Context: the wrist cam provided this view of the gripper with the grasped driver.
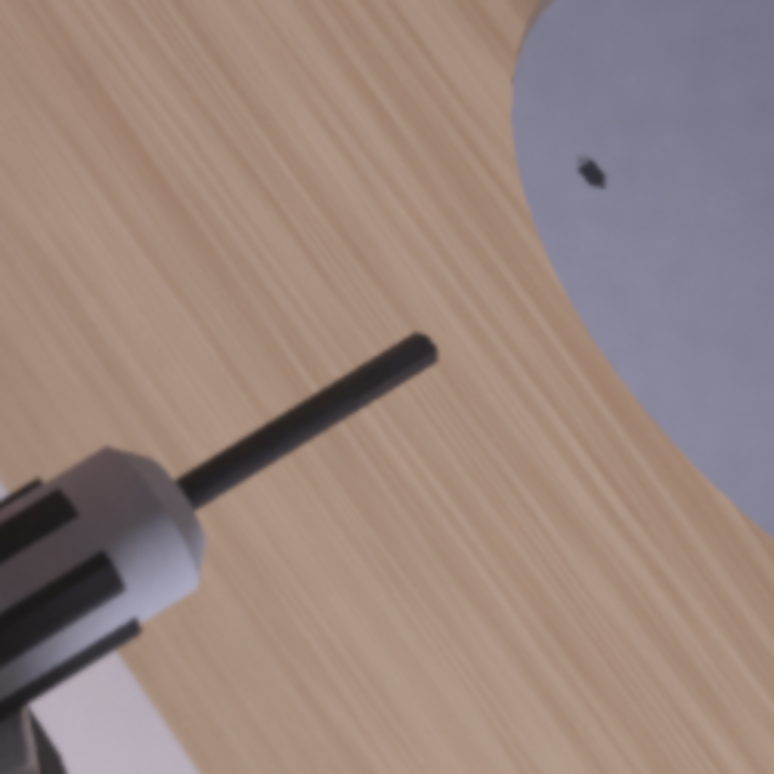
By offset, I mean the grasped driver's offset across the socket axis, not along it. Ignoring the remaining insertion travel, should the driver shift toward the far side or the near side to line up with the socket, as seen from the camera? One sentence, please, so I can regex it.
It should shift toward the near side.
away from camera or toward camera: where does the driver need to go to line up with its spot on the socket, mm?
toward camera, 4.6 mm
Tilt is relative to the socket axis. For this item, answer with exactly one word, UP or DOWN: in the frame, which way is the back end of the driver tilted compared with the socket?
UP
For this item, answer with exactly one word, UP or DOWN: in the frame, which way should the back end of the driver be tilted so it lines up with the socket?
DOWN
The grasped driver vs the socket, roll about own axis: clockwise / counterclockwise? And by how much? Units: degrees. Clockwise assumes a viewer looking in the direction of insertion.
Hard to tell from this view: probably between 17 degrees clockwise and 21 degrees counterclockwise. A closer look or another angle would help.
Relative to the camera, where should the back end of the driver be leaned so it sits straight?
Away from the camera
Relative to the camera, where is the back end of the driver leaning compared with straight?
Toward the camera
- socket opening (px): (590,171)
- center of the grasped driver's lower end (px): (428,345)
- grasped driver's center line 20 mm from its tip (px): (262,447)
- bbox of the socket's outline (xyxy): [576, 155, 604, 188]
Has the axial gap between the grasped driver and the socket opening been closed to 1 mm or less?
no
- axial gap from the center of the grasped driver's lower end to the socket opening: 21.9 mm
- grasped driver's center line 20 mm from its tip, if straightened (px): (265,457)
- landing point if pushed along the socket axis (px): (604,225)
